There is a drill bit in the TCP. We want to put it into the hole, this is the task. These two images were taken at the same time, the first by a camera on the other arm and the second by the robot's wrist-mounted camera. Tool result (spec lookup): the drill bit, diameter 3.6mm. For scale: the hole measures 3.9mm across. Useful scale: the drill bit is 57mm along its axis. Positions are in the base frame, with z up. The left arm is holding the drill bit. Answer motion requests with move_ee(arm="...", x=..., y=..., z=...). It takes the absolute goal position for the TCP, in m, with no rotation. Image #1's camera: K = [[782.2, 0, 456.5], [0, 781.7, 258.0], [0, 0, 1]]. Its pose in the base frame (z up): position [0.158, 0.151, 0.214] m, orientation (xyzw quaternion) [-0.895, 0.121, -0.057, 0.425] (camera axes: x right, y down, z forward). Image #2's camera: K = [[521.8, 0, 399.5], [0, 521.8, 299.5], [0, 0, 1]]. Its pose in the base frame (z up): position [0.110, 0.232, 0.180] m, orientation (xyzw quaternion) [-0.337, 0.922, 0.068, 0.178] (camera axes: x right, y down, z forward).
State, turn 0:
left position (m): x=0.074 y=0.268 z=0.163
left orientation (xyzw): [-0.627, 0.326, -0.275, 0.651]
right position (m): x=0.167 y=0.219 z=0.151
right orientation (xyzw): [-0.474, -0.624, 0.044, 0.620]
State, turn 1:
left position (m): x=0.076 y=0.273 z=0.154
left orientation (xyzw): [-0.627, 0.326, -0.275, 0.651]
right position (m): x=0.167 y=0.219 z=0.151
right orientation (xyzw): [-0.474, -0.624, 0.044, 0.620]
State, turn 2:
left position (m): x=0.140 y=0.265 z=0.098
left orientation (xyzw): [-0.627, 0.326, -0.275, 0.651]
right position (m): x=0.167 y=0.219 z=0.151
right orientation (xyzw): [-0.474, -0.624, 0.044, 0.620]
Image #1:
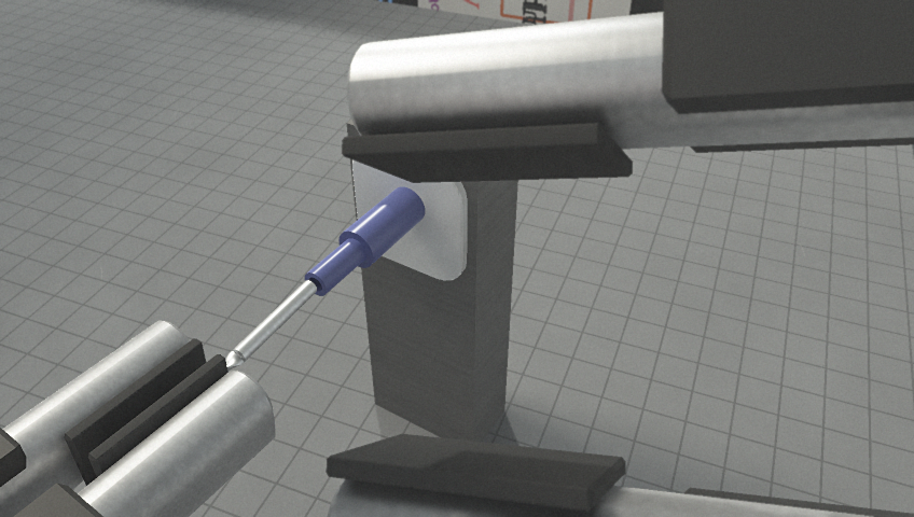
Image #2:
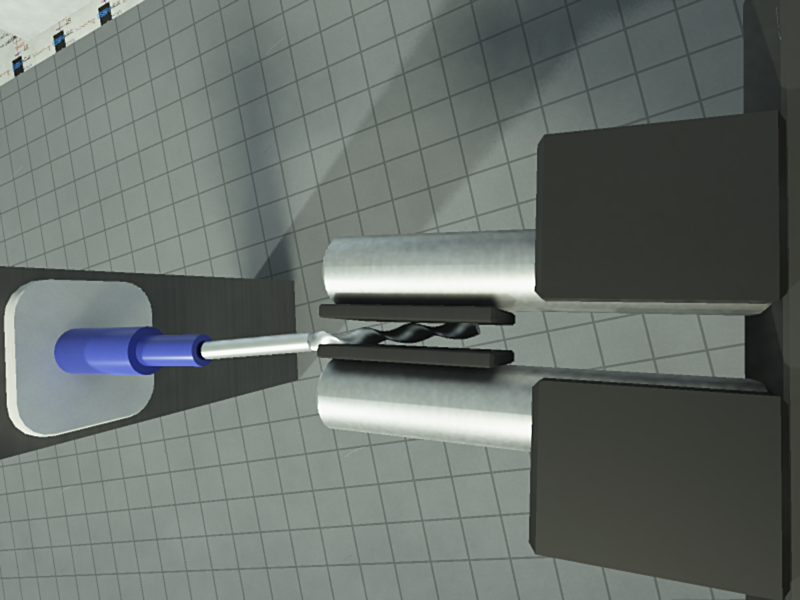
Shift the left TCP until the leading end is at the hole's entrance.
move_ee(arm="left", x=0.141, y=0.266, z=0.097)
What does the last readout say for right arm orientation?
[-0.474, -0.624, 0.044, 0.620]
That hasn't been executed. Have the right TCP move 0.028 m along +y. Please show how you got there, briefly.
Now at x=0.167 y=0.219 z=0.151
Move by x=0.000 y=0.028 z=0.000
x: 0.167 + 0.000 = 0.167
y: 0.219 + 0.028 = 0.247
z: 0.151 + 0.000 = 0.151
So: move_ee(arm="right", x=0.167, y=0.247, z=0.151)
